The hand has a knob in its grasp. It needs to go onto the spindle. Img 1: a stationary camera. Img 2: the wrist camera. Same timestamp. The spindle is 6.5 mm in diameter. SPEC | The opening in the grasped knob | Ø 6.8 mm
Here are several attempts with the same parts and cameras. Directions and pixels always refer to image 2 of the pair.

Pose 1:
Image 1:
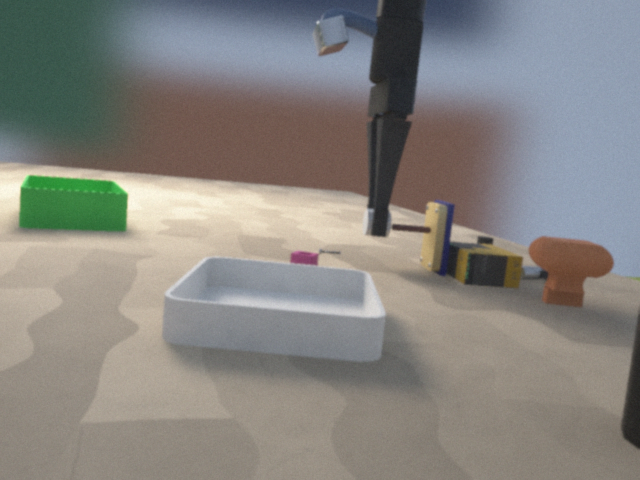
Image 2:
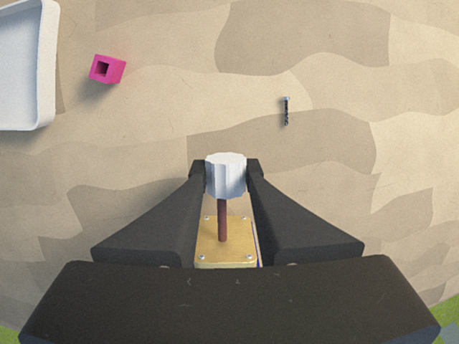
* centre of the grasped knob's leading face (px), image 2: (226, 191)
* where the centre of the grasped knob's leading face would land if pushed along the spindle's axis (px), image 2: (226, 195)
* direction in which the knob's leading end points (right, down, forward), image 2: [0.01, 0.94, 0.35]

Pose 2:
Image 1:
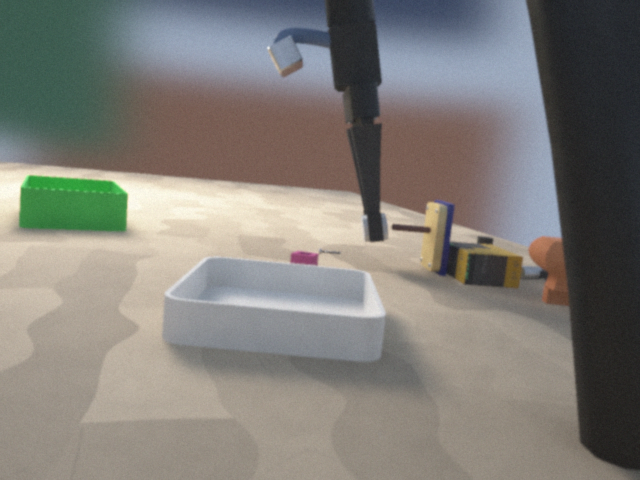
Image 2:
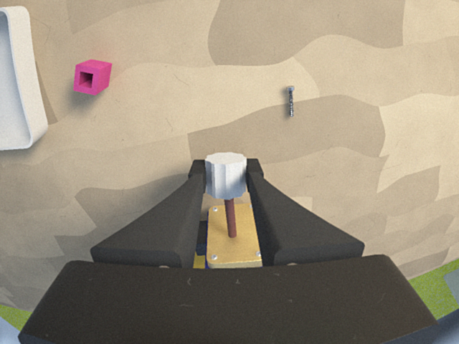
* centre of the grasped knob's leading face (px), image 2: (226, 191)
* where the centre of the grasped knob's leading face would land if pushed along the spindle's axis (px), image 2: (226, 197)
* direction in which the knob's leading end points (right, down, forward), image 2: [0.01, 0.94, 0.35]

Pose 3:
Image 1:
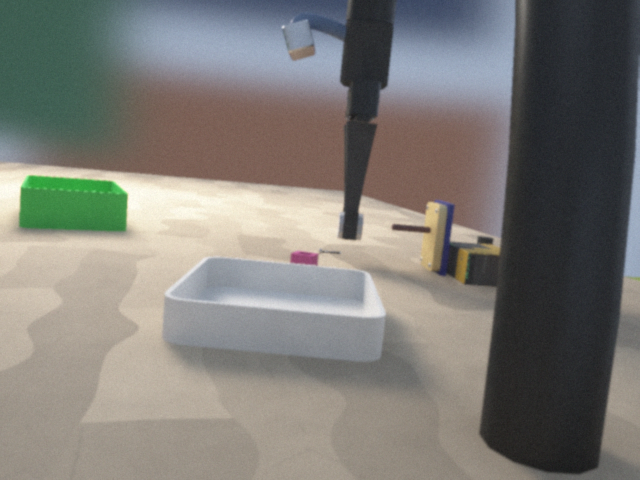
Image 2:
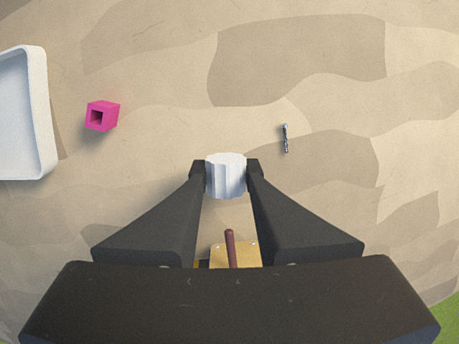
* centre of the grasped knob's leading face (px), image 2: (226, 191)
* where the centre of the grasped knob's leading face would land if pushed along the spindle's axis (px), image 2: (230, 227)
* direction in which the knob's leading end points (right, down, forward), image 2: [0.01, 0.94, 0.35]

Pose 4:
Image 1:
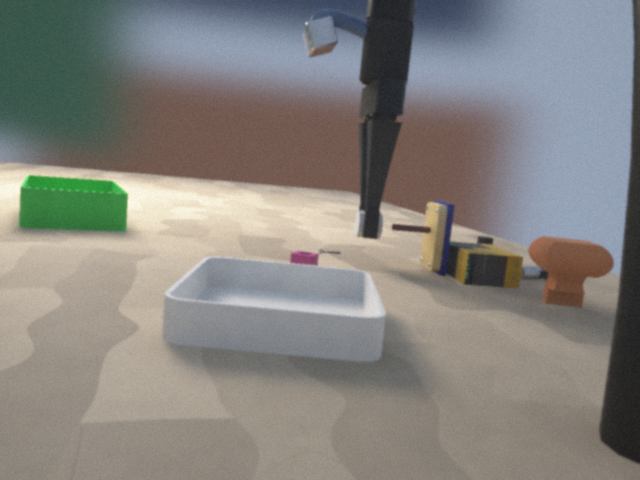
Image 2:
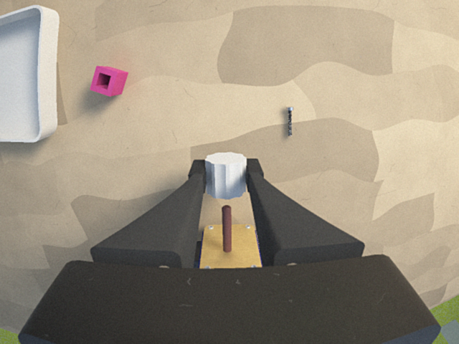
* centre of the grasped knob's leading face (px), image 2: (226, 191)
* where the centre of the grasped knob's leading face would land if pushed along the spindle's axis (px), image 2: (226, 206)
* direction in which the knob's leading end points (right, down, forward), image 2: [0.01, 0.94, 0.35]

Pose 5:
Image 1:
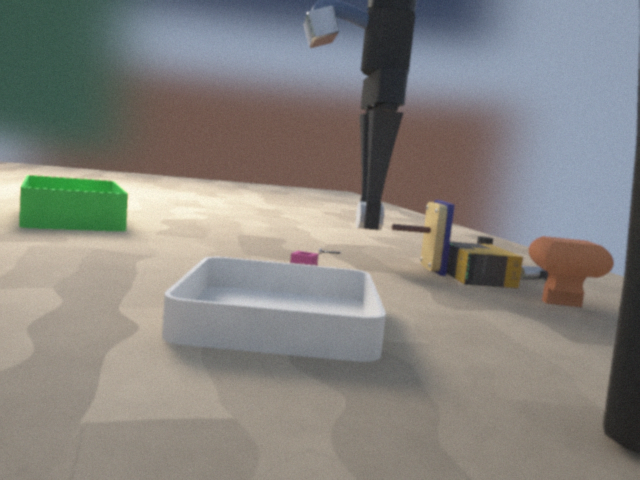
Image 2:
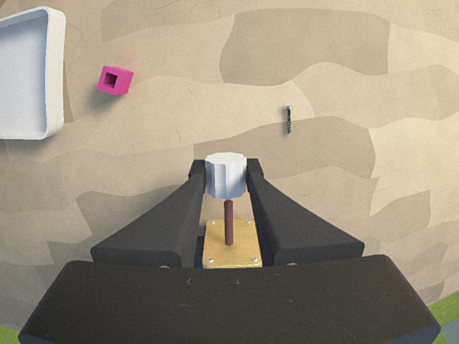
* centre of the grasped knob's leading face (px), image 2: (226, 191)
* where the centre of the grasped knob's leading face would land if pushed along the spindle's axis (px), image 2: (226, 206)
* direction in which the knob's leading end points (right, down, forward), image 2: [0.01, 0.94, 0.35]

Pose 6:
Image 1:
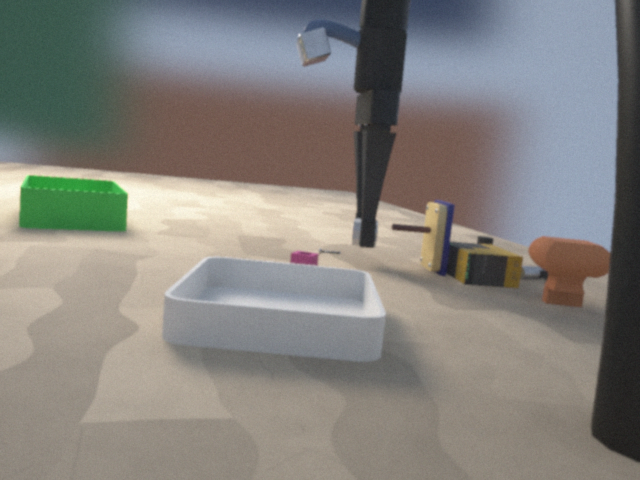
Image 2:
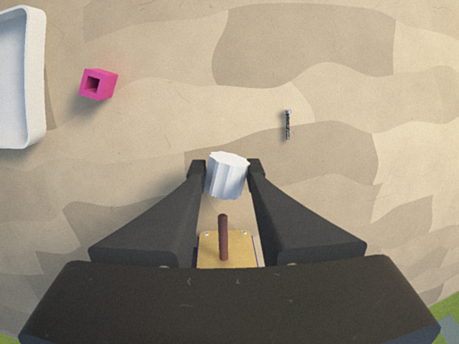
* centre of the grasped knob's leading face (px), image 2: (221, 190)
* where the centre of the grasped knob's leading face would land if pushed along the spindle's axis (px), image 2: (222, 208)
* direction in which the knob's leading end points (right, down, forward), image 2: [-0.23, 0.91, 0.34]
